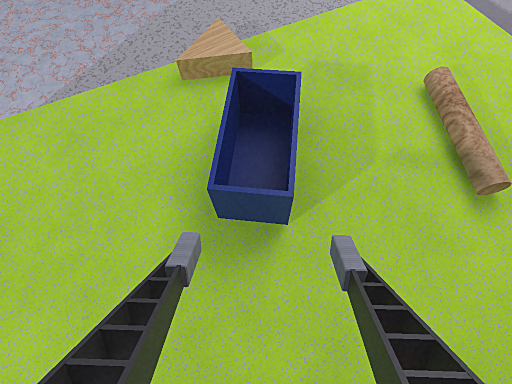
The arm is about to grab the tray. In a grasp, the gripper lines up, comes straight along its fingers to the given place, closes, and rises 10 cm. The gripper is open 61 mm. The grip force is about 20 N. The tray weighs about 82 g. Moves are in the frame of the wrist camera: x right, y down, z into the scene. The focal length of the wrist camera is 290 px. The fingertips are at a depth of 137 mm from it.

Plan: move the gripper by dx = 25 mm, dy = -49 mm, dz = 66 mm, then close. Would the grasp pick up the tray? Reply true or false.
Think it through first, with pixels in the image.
Open fingertips: (253, 156) and (341, 157)
Their height above the table: 59 mm
Way in: clear.
Between the pads: nothing. They close 2 mm to the side of it.
Answer: false
